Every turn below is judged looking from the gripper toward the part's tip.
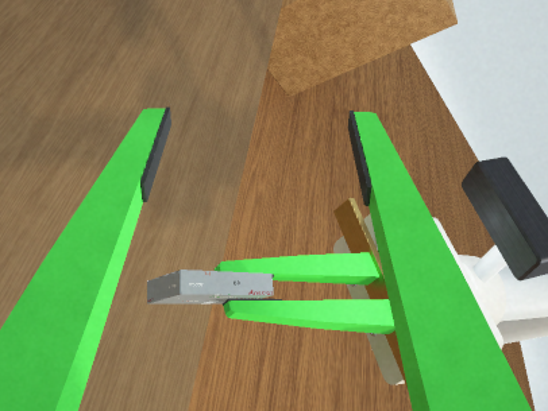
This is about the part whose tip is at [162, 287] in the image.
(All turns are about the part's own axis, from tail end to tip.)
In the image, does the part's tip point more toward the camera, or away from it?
Toward

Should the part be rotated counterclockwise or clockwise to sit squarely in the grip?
Clockwise
